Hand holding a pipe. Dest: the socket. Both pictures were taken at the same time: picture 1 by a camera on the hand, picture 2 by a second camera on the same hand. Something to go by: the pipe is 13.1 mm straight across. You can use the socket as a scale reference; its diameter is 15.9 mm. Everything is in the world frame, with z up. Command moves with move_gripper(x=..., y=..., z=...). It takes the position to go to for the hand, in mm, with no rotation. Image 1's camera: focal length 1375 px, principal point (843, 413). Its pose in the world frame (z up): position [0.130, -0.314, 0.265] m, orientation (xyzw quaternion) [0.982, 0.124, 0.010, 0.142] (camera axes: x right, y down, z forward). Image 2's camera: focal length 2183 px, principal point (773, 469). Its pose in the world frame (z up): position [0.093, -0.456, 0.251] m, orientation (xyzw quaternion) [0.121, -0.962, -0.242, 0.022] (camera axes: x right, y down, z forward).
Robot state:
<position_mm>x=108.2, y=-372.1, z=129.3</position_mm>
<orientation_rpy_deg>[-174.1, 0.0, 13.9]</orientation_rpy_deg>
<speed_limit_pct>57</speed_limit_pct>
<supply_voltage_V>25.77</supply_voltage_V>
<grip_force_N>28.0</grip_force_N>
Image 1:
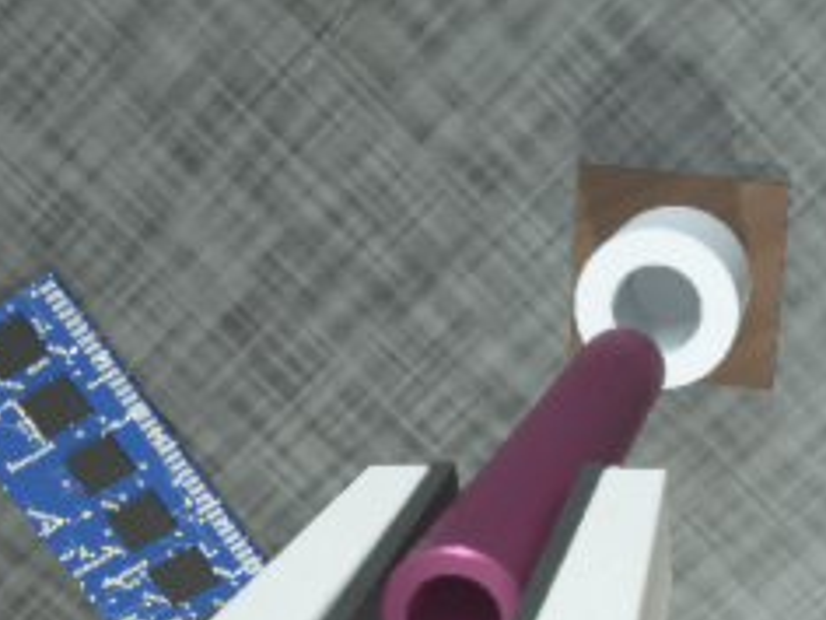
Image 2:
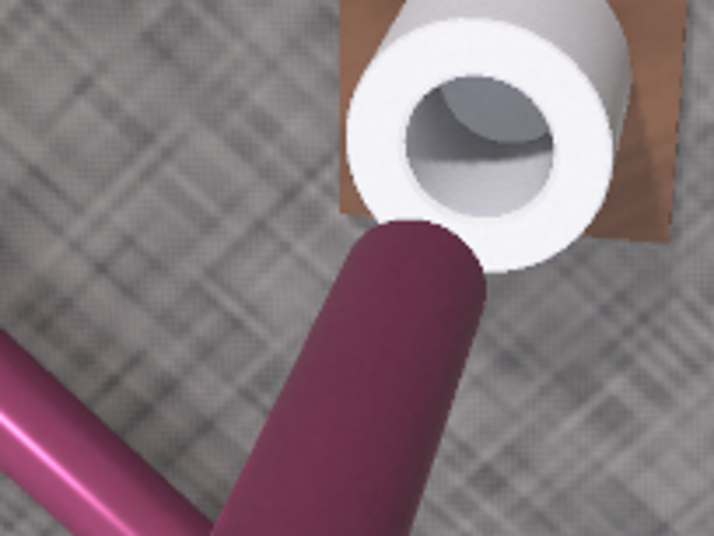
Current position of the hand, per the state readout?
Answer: x=108.2, y=-372.1, z=129.3
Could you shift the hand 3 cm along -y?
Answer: move_gripper(x=108.2, y=-402.1, z=129.3)
